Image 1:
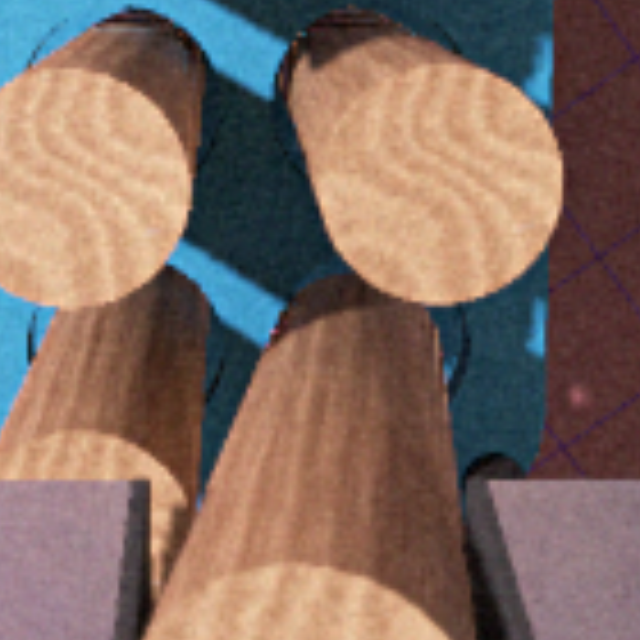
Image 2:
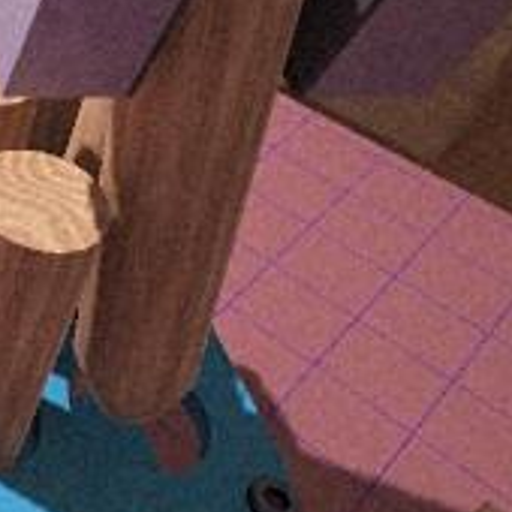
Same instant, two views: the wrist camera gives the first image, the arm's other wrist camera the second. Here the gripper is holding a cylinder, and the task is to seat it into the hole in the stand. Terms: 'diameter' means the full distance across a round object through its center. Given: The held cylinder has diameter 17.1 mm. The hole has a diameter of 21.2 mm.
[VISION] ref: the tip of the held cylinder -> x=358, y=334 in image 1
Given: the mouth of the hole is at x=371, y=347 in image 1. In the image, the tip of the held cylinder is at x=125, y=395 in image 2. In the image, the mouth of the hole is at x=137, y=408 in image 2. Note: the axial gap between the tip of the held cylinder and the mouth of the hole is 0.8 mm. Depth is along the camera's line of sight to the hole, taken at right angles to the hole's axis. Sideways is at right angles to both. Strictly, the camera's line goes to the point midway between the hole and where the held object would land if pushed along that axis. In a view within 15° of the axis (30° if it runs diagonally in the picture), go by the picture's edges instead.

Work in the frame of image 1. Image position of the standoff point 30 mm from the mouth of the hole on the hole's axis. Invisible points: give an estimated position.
x=406, y=449

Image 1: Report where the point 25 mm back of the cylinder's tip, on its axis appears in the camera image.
x=349, y=398

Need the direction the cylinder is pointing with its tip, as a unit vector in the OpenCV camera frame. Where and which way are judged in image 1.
[0.12, -0.08, 0.99]

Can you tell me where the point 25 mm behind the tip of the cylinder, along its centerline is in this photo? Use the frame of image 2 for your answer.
x=148, y=289

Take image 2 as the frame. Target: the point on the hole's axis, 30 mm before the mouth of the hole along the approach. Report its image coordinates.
x=200, y=287

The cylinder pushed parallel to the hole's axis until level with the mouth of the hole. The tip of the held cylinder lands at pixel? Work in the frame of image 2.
x=124, y=398

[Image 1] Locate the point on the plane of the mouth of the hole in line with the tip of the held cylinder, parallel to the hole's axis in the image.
x=357, y=332

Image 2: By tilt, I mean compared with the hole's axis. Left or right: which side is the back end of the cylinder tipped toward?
Left

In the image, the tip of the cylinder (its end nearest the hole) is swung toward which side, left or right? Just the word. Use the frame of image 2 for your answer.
right

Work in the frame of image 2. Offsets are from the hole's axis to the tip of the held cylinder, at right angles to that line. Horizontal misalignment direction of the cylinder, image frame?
left

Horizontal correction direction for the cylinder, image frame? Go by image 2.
right

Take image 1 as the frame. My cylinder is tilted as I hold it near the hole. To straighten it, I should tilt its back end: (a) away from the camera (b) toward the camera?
a

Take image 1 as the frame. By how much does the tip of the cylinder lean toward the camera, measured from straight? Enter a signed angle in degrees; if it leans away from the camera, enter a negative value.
-5.5°
